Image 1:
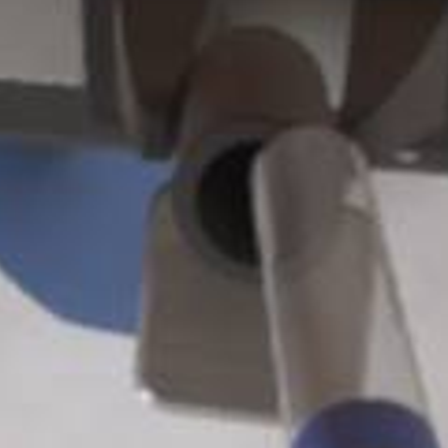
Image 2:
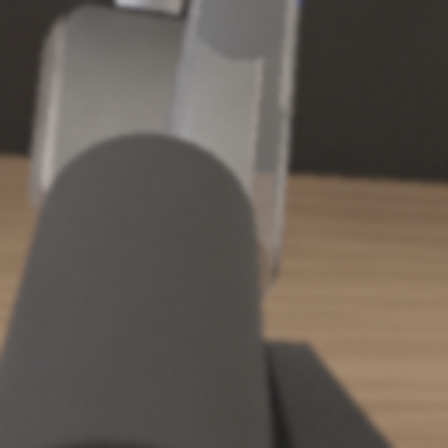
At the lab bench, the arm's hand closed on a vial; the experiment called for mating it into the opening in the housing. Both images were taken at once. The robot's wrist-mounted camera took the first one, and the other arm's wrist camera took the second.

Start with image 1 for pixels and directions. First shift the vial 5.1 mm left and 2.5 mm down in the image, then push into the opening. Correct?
Not yet. Tilt the vial's rear end 2° left and 10° up in the image, pivoting on its tip. Then make that move, and guide it straight in.
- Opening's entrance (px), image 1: (259, 205)
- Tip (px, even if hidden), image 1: (311, 179)
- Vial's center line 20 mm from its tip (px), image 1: (330, 281)
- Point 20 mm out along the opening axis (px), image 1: (259, 269)
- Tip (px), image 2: (206, 270)
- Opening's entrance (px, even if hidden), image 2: (147, 234)
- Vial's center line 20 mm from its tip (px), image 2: (225, 143)
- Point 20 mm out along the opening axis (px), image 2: (156, 144)
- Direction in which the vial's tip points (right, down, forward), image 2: [-0.08, 0.55, -0.83]
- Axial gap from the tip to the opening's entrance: 1.0 mm
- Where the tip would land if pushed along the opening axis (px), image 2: (206, 276)
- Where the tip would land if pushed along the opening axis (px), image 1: (310, 176)
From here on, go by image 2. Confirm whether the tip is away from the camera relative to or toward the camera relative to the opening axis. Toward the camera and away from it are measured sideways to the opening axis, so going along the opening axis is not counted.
Away
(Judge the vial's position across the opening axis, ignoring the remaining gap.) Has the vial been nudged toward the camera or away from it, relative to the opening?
Away from it
